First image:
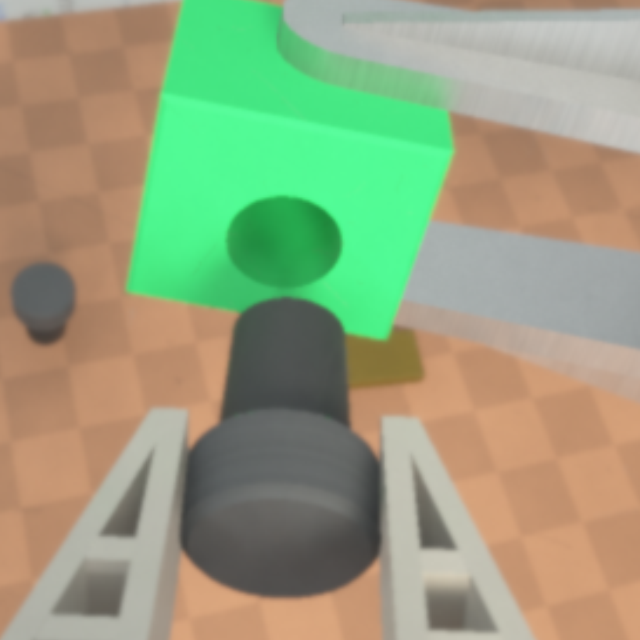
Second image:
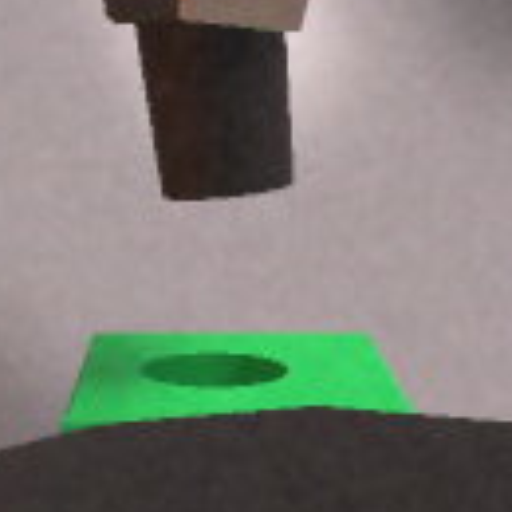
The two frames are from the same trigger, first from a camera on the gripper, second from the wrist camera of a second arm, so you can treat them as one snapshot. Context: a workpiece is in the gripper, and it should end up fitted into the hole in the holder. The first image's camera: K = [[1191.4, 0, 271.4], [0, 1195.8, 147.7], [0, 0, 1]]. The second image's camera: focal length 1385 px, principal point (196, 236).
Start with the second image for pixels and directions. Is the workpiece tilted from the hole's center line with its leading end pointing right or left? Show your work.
Leading end at (228, 189)
10 mm back along its center line: (217, 89)
If it were straight, that would be at (228, 88)
The difference has a component of 11.2 px left
At about 10.1 px/mm, that's 11.2 / 10.1 = 1.1 mm
Its tail end leans asin(1.1 / 10) = 6° that way, so its leading end points right
Answer: Right

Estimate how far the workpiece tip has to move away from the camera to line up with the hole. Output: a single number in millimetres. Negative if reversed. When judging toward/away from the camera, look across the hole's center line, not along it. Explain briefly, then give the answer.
The second image: leading end at (228, 189), hole at (213, 369)
The first image: leading end at (288, 335), hole at (284, 243)
Let g be the gap along the axis, d the offset away from the second image's camera, and s the offset to the right in the second image
s ≈ 1.4 mm
In the second image it looks 17.9 mm out along the axis: 0.97 g + 0.23 d = 17.9
In the first image it looks 1.2 mm across the axis (right is positive): -0.98 d + 0.18 s = 1.2
Solving: g = 18.7 mm, d = -1.0 mm
Answer: +1.0

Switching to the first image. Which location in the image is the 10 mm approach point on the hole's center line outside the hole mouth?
(281, 293)

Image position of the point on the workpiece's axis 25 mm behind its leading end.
(280, 526)

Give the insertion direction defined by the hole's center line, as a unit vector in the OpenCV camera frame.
[0.04, -0.56, 0.83]

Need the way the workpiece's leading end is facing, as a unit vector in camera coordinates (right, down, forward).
[0.04, -0.65, 0.76]

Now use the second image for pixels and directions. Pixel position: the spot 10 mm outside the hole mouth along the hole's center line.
(214, 273)

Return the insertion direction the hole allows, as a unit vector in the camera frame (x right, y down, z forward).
[0.00, 0.99, 0.14]

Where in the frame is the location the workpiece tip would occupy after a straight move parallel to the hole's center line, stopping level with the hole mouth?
(227, 371)

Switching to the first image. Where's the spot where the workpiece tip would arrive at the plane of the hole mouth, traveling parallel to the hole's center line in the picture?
(293, 236)

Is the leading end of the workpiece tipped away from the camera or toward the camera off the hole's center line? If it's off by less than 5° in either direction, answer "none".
Toward

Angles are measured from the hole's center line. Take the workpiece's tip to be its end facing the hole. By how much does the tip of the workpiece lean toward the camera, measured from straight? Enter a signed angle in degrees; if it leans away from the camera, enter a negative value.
7°

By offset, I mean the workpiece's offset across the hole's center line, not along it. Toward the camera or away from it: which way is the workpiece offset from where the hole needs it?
Toward

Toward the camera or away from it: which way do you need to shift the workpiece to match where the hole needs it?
Away
